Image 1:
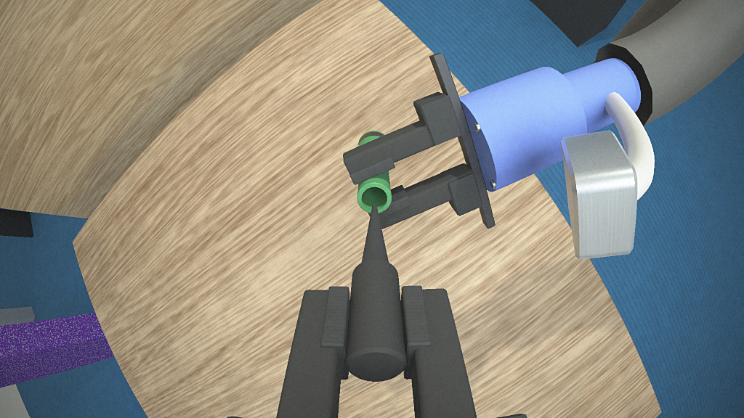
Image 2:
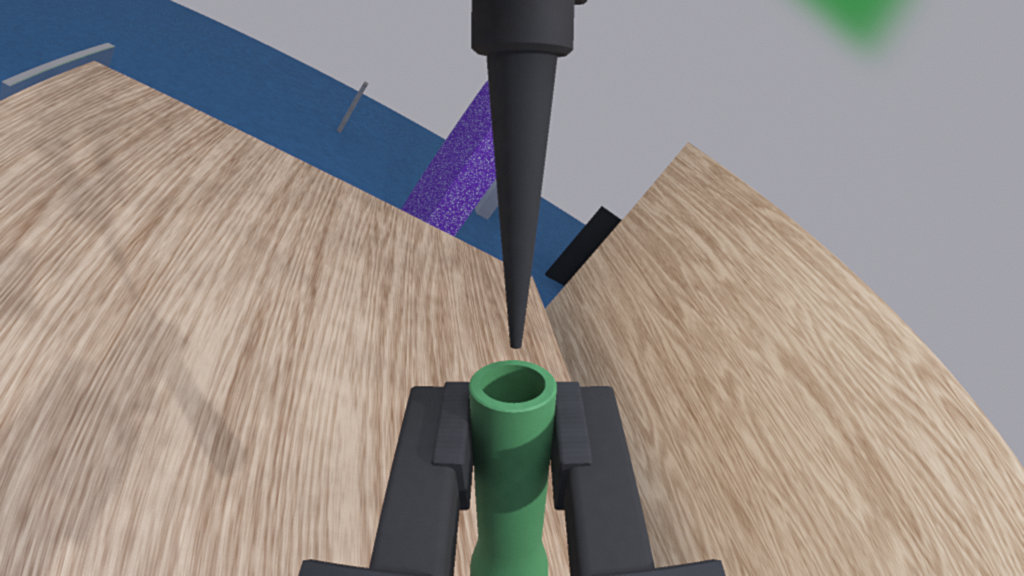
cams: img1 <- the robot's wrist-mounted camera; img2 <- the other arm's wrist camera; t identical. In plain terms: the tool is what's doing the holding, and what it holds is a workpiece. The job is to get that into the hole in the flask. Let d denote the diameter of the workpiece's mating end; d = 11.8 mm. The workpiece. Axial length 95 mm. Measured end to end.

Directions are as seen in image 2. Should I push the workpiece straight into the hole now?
Yes. It's lined up and straight, so guide it straight in.
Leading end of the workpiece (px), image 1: [374, 206]
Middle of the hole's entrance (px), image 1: [374, 198]
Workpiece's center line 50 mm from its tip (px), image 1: [375, 267]
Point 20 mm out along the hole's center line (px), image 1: [374, 217]
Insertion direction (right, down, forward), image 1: [0.00, -0.47, 0.88]
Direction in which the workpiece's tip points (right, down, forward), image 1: [0.00, -0.47, 0.88]
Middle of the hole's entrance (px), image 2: [513, 382]
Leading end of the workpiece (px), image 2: [515, 345]
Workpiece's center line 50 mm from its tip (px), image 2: [521, 82]
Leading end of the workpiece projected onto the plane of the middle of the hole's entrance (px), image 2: [515, 383]
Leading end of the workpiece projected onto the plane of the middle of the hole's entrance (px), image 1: [374, 198]

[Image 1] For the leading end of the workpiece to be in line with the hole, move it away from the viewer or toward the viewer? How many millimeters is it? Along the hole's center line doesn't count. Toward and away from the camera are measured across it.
Away, 0.5 mm
